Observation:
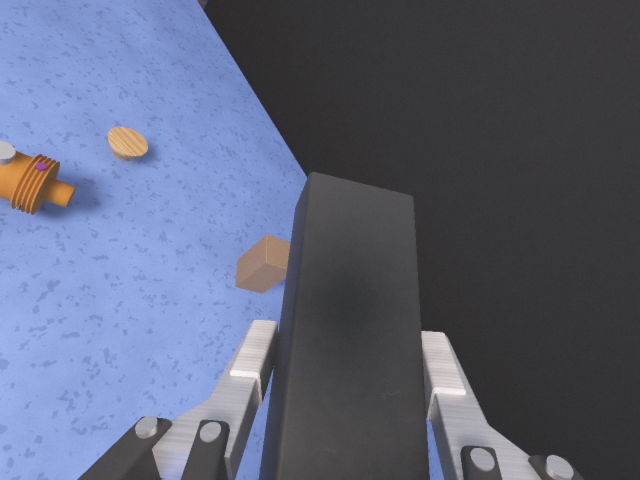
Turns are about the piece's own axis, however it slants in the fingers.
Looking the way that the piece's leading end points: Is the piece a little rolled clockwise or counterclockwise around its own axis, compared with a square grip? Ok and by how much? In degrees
19° clockwise
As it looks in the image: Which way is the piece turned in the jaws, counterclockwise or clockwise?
clockwise
